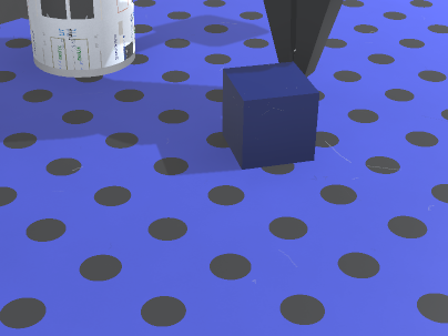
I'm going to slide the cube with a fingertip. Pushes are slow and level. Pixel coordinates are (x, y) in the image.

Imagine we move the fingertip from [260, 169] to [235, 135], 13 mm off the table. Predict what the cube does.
It slides, and turns clockwise by about 40° (seen from above).
